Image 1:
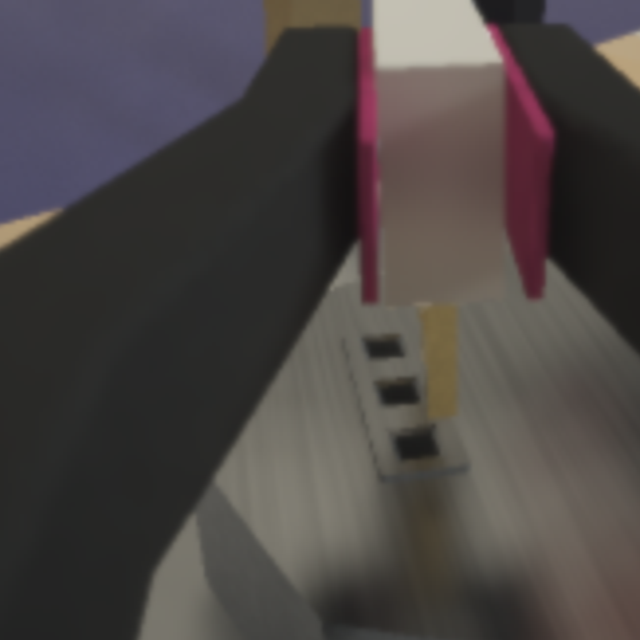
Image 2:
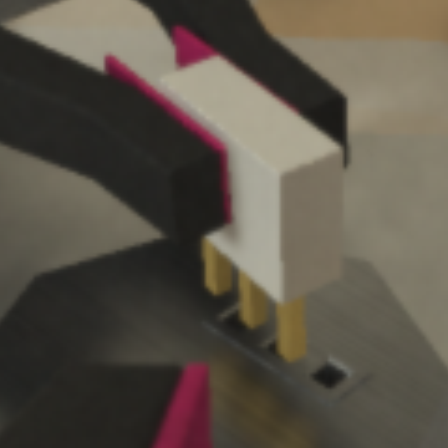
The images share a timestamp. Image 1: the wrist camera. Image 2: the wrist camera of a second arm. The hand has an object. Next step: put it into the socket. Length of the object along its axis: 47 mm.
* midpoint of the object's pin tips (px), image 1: (435, 357)
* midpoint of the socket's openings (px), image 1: (399, 391)
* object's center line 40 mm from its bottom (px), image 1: (429, 78)
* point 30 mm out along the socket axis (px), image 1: (400, 202)
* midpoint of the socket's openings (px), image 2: (284, 343)
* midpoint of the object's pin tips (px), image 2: (254, 319)
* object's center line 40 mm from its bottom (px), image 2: (248, 145)
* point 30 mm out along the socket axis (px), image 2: (275, 220)
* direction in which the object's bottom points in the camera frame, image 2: [-0.01, 0.77, 0.64]
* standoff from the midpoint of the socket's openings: 7.3 mm
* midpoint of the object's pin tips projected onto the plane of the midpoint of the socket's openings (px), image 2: (256, 348)
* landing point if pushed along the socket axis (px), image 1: (434, 399)
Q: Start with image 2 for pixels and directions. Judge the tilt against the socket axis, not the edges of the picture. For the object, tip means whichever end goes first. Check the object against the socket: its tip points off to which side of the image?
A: Left
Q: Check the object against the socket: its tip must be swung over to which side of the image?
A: Right
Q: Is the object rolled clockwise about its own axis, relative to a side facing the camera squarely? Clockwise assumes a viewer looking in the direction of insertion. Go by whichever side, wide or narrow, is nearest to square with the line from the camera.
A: no
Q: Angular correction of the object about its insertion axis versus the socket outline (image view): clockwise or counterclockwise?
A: counterclockwise
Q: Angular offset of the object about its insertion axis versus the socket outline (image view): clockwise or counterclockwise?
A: clockwise
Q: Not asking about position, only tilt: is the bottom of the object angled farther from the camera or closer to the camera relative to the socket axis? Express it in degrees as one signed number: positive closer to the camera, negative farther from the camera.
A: 1
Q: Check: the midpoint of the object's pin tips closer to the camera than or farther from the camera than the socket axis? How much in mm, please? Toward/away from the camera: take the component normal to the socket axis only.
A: closer, 0.7 mm
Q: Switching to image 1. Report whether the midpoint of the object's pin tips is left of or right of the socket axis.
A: right
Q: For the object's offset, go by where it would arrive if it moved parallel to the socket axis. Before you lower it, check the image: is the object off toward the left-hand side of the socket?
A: No
